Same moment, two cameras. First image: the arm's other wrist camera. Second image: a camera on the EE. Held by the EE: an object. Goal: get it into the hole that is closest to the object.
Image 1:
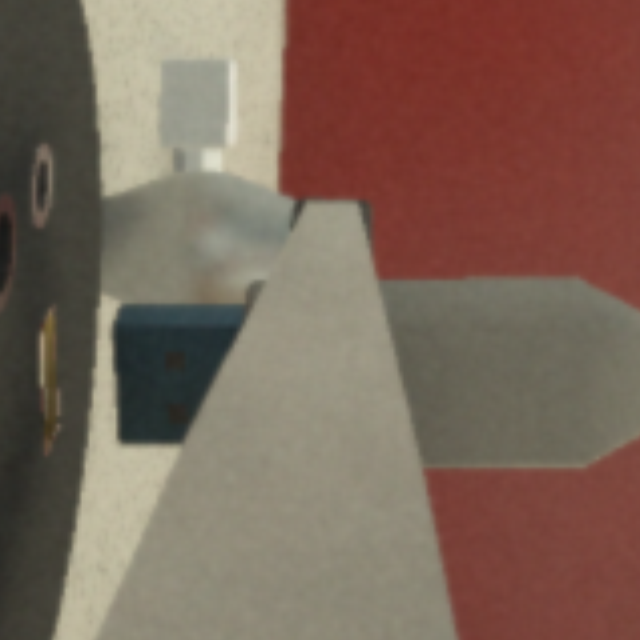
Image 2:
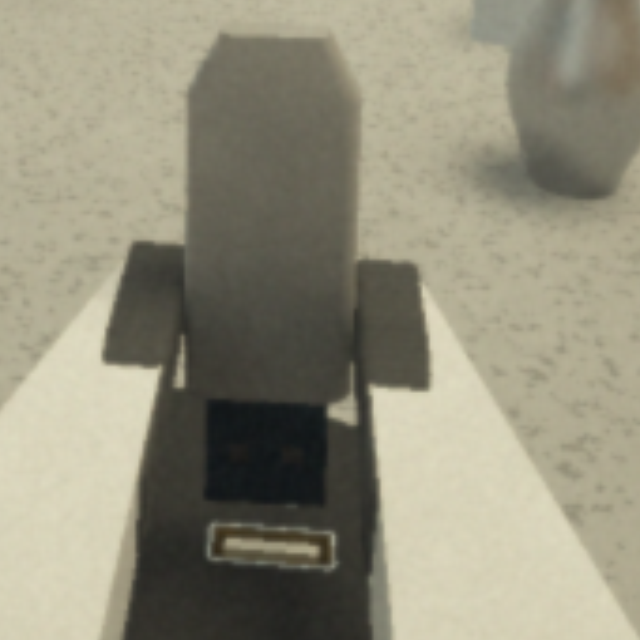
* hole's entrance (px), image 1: (49, 380)
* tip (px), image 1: (118, 374)
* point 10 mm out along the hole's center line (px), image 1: (156, 383)
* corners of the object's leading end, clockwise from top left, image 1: (118, 303), (125, 419), (117, 447), (110, 327)
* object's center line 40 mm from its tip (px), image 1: (556, 371)
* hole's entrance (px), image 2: (271, 545)
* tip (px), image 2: (265, 491)
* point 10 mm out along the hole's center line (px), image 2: (277, 458)
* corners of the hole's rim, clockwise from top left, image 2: (213, 524), (331, 534), (332, 568), (209, 557)
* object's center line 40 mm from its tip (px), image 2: (274, 112)
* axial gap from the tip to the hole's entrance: 6.5 mm
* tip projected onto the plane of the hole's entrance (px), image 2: (261, 547)
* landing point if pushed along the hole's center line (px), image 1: (47, 372)
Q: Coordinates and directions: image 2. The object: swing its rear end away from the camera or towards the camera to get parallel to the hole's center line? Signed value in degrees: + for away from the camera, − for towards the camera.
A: -1
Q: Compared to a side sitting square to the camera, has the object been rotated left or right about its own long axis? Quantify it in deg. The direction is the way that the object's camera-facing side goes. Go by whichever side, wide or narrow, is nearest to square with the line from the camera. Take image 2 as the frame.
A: left, 1 degree
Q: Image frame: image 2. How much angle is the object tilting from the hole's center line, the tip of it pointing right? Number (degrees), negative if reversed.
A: 2
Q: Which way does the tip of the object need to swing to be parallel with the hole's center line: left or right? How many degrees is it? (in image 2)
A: left, 2 degrees
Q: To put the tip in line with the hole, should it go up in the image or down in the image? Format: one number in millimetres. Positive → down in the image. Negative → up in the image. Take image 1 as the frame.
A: 0.7
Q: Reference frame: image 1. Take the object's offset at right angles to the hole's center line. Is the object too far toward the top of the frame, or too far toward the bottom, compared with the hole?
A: Too far toward the top
